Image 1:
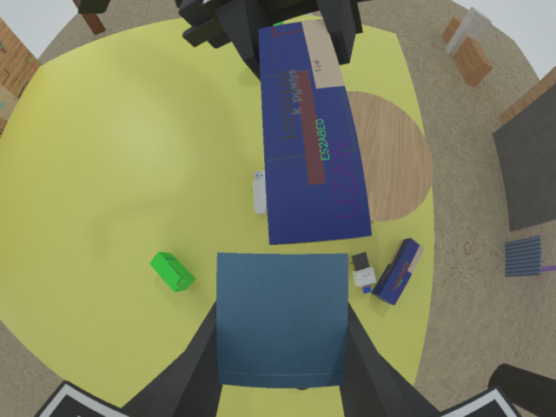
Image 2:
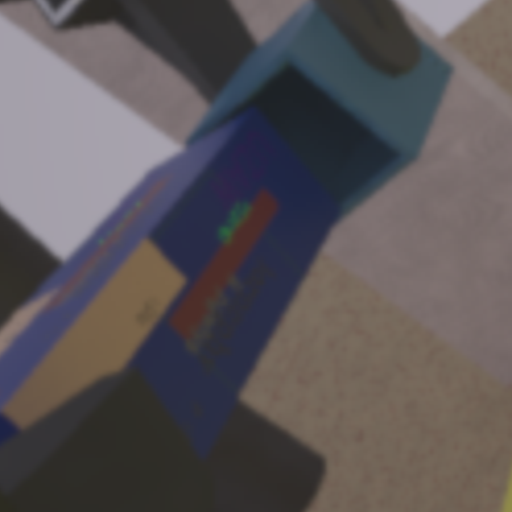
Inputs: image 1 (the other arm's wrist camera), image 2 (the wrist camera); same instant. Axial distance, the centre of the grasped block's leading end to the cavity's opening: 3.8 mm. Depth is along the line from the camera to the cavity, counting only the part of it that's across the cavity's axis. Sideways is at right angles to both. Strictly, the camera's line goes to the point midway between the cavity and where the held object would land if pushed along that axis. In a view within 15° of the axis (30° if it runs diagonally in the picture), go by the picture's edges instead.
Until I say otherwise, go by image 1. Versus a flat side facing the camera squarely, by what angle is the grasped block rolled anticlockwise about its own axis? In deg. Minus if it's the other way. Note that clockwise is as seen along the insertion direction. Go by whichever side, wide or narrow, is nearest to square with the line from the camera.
-1
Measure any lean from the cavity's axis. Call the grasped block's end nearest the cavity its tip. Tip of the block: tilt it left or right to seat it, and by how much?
Left by 4°
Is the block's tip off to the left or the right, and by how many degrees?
The right, 4°
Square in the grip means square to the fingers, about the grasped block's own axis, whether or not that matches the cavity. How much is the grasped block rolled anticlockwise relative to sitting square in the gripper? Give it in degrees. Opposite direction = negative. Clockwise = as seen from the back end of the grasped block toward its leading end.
11
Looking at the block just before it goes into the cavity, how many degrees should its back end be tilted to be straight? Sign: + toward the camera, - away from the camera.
-4°
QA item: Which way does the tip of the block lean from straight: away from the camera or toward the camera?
The tip leans 4° away from the camera.
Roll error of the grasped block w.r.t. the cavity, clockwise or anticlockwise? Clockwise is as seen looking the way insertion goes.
Clockwise
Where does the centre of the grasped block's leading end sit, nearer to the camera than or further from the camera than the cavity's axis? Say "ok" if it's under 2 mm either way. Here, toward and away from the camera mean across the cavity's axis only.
ok
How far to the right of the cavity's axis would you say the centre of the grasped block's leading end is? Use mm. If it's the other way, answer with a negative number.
10.4
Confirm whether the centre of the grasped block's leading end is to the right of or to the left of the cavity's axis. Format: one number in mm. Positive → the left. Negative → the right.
-10.4
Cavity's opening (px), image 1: (282, 255)
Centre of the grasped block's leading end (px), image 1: (321, 241)
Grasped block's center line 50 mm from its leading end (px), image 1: (302, 86)
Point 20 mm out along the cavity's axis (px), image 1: (283, 185)
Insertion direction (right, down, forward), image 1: [-0.01, 0.97, -0.23]
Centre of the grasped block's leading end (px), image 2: (247, 190)
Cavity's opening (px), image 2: (300, 151)
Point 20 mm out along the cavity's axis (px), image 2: (258, 224)
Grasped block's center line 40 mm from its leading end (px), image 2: (137, 339)
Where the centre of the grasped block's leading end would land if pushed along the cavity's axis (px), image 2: (255, 177)
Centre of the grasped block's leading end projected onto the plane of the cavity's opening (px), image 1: (321, 255)
